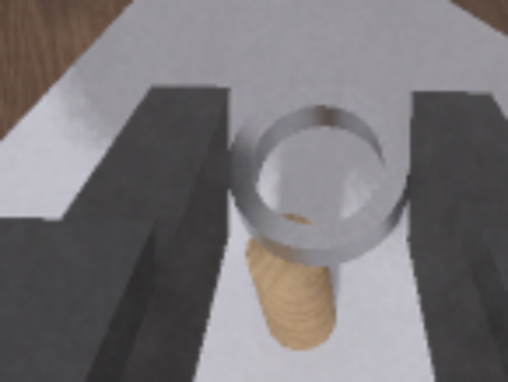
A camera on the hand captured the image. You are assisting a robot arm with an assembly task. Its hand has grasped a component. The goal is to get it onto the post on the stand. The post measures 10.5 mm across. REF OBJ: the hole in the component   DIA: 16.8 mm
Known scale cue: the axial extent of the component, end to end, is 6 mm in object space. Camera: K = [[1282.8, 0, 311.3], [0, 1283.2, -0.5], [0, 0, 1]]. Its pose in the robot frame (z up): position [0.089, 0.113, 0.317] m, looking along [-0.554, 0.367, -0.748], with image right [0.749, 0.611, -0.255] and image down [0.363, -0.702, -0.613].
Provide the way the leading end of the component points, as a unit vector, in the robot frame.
[-0.19, -0.02, -0.98]

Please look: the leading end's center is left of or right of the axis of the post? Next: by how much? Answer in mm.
Right, 6.2 mm

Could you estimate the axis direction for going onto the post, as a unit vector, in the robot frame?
[-0.25, 0.00, -0.97]

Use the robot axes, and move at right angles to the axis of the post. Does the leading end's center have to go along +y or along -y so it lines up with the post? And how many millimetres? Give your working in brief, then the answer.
Move right ≈ -6.2 mm, along [0.65, 0.74, -0.17]
Move farther from the camera ≈ -7.7 mm, along [-0.72, 0.67, 0.18]
y: -6.2 × 0.74 + -7.7 × 0.67 = -9.7 mm
Final answer: -y, 9.7 mm

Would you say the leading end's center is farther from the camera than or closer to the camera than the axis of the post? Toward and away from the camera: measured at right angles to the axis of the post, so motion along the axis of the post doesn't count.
Farther

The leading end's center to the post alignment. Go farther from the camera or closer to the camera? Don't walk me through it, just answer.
Closer

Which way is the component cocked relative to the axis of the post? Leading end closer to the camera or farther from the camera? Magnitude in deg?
Closer, 3 degrees

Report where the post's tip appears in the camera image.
(286, 252)

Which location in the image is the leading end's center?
(321, 183)

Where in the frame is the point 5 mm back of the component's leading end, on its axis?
(317, 166)

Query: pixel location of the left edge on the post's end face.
(246, 260)

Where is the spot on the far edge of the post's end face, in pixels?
(279, 214)

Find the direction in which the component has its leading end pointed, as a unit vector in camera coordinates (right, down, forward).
[0.10, 0.55, 0.83]

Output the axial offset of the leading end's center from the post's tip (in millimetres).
1.8 mm

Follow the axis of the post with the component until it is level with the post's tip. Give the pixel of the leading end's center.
(322, 188)
